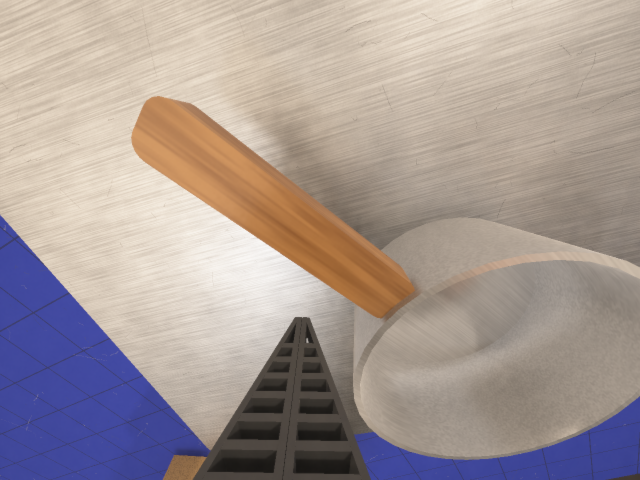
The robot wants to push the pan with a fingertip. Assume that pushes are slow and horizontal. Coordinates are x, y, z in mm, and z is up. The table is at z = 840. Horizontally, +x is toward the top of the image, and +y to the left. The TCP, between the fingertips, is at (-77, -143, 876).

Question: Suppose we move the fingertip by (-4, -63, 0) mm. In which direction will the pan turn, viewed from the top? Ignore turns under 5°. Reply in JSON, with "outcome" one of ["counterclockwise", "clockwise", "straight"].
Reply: {"outcome": "straight"}
